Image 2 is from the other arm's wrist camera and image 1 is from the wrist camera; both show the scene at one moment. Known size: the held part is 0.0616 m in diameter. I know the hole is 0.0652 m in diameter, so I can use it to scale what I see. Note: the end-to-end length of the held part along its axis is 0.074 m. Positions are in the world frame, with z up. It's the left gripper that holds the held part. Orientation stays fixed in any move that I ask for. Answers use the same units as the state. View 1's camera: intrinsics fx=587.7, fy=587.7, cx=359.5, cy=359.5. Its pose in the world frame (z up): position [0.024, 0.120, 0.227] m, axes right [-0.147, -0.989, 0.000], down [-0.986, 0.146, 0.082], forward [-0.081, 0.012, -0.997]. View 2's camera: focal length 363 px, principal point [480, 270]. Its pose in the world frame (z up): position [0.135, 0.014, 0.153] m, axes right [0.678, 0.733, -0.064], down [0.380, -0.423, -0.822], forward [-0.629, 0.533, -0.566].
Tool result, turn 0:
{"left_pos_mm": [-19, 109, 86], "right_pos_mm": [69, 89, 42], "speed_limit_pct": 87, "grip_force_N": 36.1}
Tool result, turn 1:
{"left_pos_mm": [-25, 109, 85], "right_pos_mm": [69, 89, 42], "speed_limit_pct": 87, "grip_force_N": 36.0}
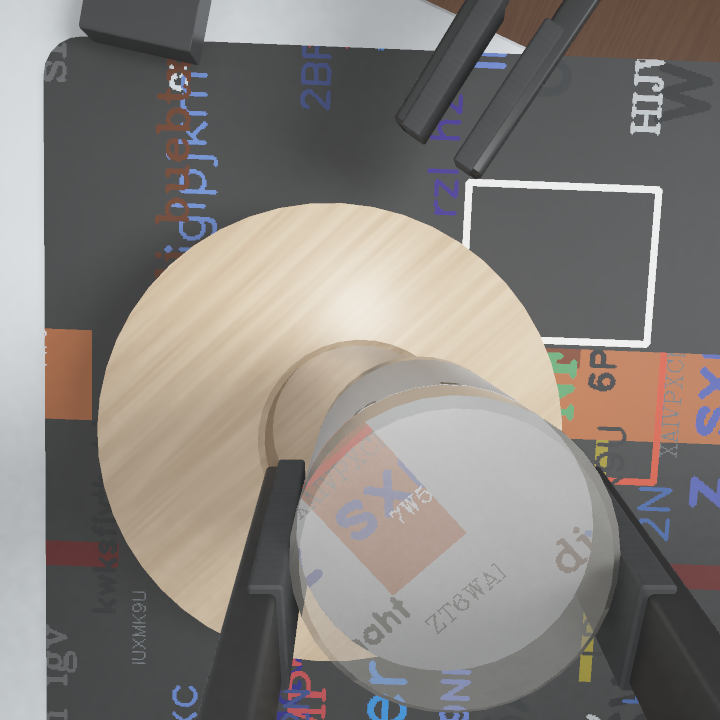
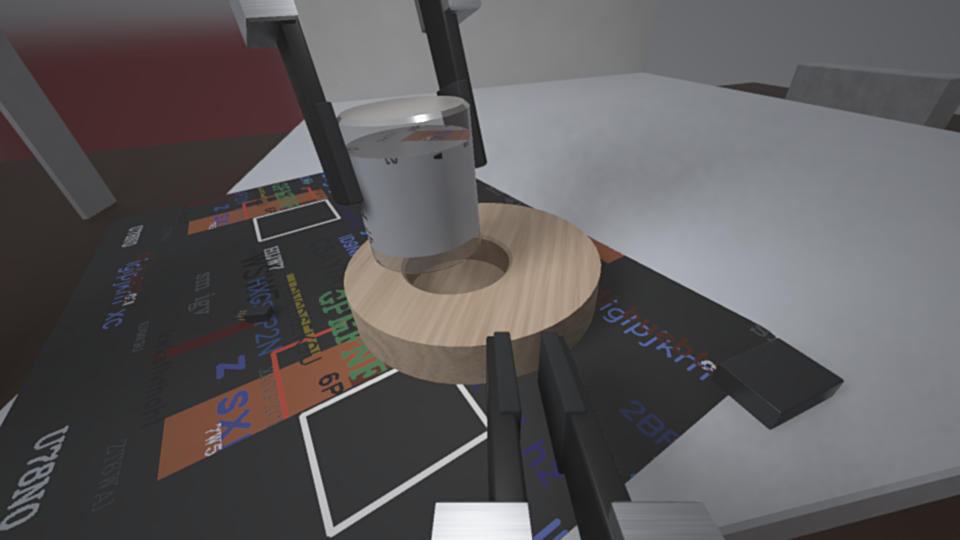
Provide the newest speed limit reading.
87%

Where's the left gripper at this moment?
[-25, 109, 85]

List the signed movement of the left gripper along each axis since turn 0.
[-6, 0, -1]
